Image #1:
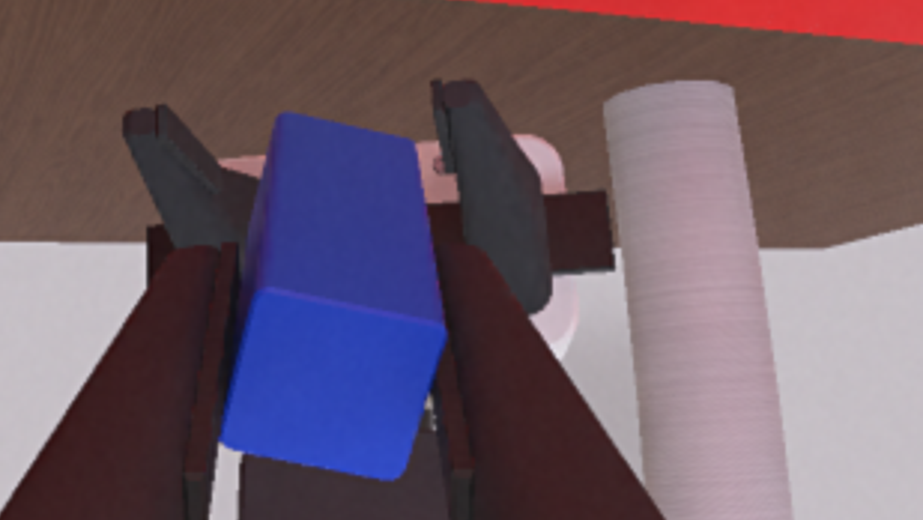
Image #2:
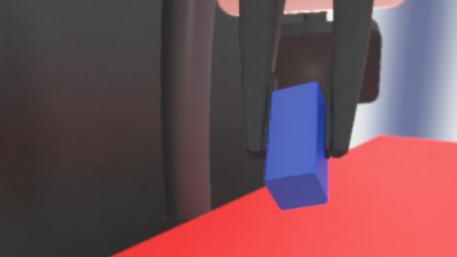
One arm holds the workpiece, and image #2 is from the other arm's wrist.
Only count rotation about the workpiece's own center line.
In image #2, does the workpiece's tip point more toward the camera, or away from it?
toward
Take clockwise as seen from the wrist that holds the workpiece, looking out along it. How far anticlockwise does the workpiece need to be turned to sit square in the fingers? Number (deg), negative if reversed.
14
